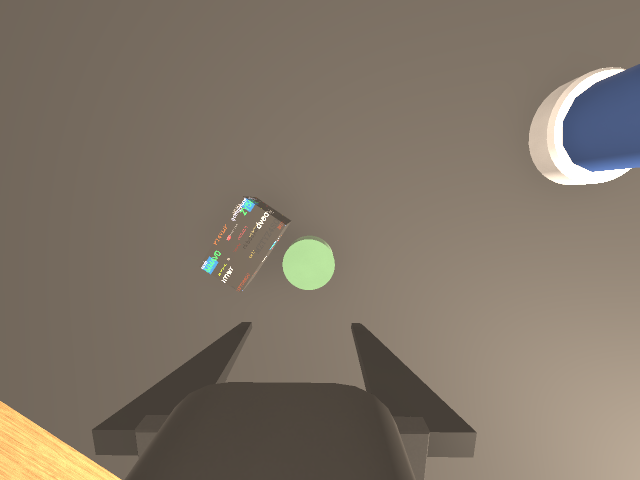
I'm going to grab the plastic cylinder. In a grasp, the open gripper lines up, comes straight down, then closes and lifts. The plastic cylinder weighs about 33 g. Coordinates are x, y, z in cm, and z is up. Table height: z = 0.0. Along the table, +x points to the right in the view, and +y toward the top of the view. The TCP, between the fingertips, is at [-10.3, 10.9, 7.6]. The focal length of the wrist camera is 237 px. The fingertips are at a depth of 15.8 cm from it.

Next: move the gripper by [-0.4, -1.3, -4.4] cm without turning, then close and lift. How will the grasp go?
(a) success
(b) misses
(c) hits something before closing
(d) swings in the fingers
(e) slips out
b

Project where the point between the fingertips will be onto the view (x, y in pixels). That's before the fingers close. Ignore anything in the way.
[300, 312]

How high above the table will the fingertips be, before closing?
3.2 cm
